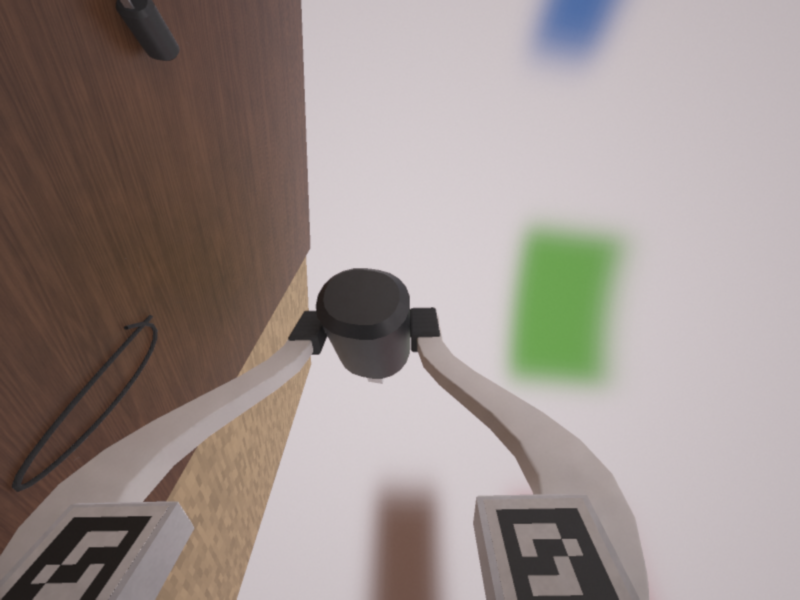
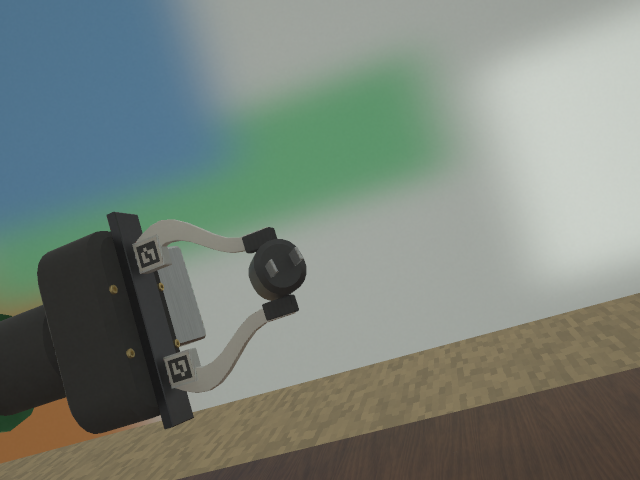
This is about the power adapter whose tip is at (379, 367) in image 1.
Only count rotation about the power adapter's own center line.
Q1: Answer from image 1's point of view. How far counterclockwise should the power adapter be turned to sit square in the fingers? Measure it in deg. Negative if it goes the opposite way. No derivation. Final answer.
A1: 11
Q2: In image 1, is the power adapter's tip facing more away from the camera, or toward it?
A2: Away
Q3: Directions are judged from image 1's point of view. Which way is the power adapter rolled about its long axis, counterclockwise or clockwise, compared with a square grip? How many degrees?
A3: Clockwise, 11°
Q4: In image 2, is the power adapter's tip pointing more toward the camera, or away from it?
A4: Toward
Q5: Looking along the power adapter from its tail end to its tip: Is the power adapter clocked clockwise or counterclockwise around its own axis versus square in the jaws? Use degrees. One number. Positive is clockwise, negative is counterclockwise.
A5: 11
